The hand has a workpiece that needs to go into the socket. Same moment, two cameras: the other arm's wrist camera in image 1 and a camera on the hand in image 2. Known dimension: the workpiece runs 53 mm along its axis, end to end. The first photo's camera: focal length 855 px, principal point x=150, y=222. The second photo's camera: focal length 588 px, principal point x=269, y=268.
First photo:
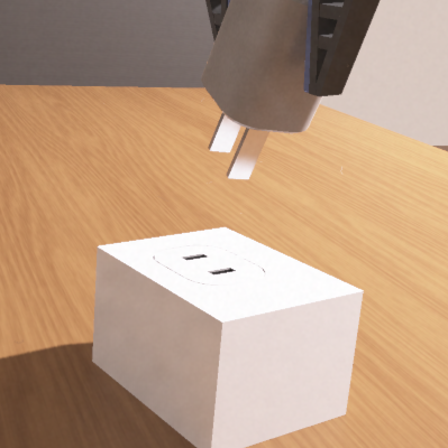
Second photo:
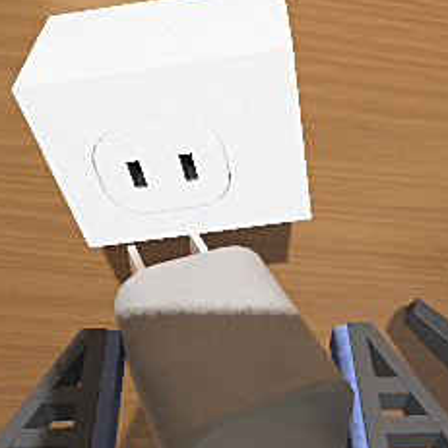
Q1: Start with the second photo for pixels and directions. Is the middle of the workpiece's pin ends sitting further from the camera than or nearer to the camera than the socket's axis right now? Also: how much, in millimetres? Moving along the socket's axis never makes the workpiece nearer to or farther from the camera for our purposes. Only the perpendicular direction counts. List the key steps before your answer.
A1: The second photo: tip at x=163, y=249, socket at x=162, y=171
The first photo: tip at x=227, y=164, socket at x=208, y=264
Let g be the gap along the axis, d the offset away from the second photo's camera, and s the offset to the right in the second photo
s ≈ 2.2 mm
In the second photo it looks 15.7 mm out along the axis: 0.6 g + 0.8 d - 0.01 s = 15.7
In the first photo it looks 27.2 mm out along the axis: 0.94 g - 0.1 d - 0.32 s = 27.2
Solving: g = 29.4 mm, d = -2.4 mm
So: Nearer, 2.4 mm
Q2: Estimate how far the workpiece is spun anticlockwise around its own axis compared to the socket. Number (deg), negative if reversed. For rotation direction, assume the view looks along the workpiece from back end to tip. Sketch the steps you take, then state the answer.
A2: Across its tip, its midline runs from x=128, y=258 to x=196, y=241
Matched to the socket, that would run from x=130, y=263 to x=195, y=237
So it's rolled about 10° clockwise
So: -10
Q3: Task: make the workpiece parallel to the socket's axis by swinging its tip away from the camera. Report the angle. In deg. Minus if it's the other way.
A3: -11
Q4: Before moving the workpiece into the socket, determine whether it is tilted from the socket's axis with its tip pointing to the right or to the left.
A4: Left
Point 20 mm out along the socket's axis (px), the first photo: x=213, y=195
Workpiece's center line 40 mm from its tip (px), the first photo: x=284, y=30
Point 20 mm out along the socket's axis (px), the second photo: x=155, y=226
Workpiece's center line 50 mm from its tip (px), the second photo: x=262, y=443
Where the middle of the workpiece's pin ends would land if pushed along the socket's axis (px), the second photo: x=173, y=164
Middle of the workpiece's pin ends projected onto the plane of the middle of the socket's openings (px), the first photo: x=218, y=266
